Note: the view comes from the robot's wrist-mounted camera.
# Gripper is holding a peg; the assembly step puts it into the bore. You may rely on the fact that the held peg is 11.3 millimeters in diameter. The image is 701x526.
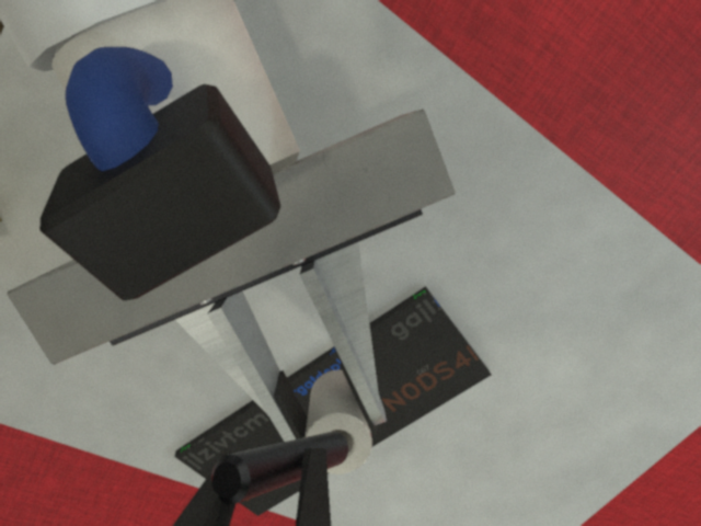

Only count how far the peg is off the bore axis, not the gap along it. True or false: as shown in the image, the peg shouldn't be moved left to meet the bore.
True
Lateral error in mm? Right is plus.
-1.0 mm
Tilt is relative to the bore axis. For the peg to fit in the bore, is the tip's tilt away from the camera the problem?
Yes
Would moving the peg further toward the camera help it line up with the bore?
No
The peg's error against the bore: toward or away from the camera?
Toward
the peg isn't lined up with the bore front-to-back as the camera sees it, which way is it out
forward, toward the camera
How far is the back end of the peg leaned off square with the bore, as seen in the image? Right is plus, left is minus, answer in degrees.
-24.7°
